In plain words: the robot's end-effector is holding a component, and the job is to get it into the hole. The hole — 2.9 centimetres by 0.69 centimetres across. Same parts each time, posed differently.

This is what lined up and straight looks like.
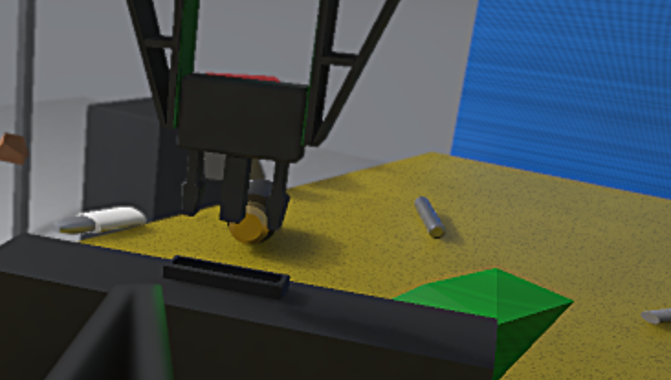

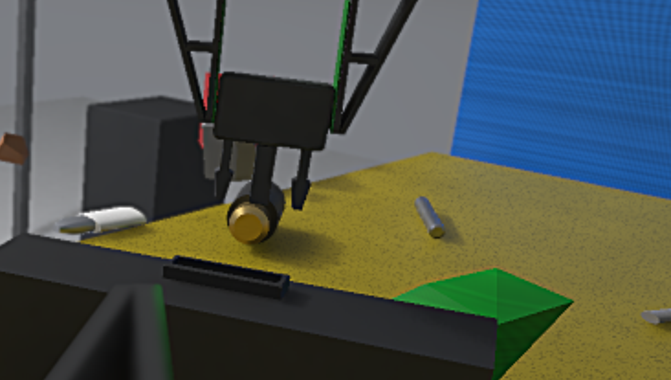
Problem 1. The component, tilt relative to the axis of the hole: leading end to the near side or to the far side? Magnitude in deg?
1.5° to the near side
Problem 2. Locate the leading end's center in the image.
(258, 202)
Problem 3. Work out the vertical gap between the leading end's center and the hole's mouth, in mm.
9.9

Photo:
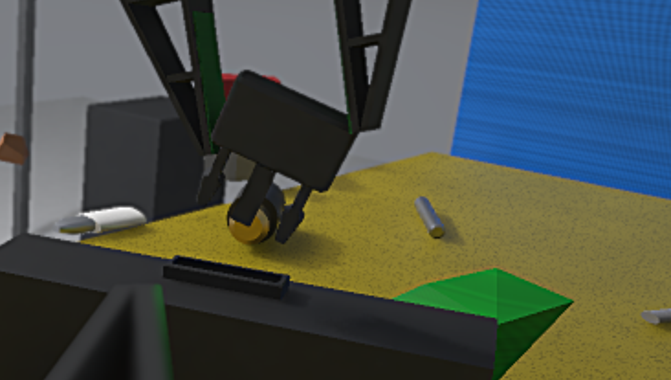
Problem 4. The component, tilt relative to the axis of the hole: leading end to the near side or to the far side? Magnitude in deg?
13.9° to the far side
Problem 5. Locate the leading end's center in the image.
(241, 219)
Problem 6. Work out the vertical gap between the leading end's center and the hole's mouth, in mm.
13.7

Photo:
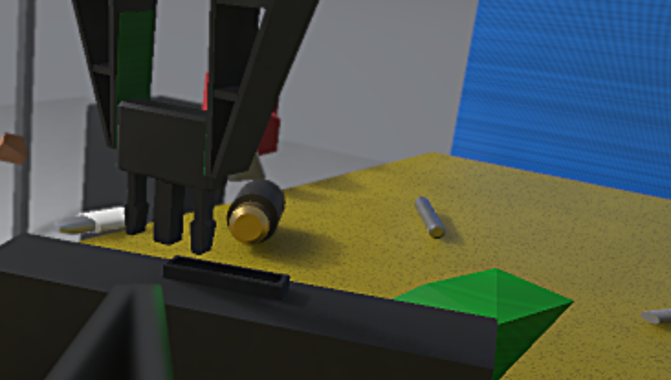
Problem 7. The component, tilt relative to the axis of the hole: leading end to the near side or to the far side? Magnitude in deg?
1.8° to the far side
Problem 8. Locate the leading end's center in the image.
(167, 241)
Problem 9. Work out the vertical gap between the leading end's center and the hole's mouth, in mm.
5.0

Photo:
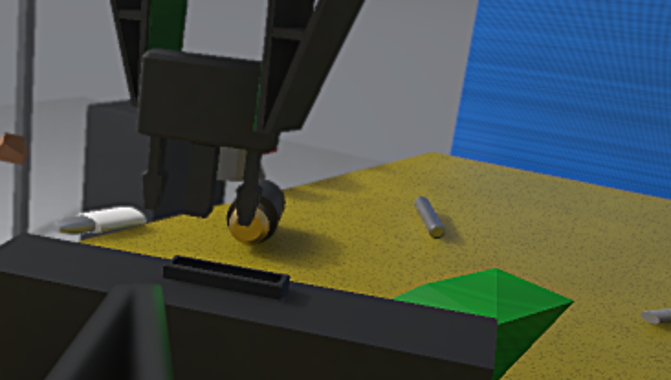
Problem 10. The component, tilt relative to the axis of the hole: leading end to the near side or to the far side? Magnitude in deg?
2.6° to the far side
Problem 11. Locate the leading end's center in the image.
(198, 214)
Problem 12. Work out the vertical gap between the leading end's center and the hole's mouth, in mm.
21.4

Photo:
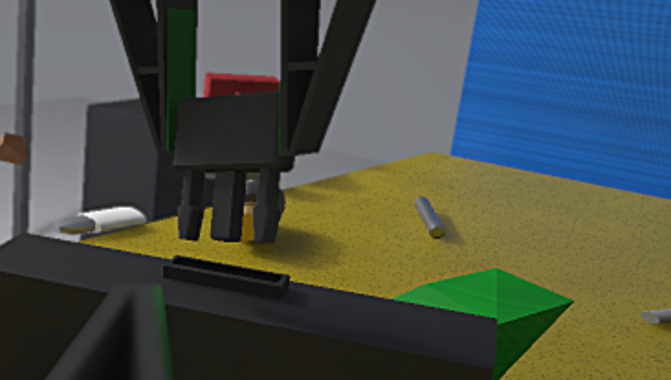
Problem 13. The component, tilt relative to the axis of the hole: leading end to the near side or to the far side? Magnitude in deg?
21.1° to the near side
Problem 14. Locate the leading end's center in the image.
(225, 241)
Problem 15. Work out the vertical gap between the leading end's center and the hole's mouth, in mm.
11.2

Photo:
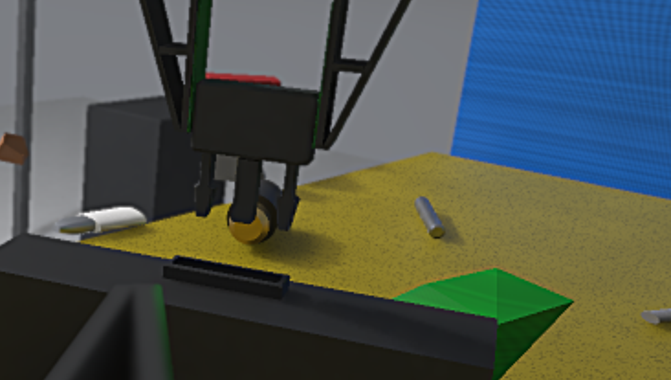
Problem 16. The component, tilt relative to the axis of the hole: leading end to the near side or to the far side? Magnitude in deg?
0.9° to the near side
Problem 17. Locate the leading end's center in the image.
(243, 221)
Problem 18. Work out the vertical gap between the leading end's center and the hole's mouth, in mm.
11.1

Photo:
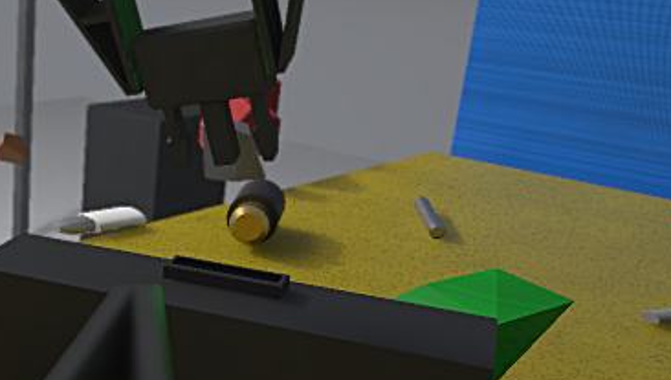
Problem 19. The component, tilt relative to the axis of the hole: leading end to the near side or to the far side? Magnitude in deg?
13.0° to the far side
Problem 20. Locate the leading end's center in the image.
(228, 160)
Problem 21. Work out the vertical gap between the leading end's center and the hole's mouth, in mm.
29.1
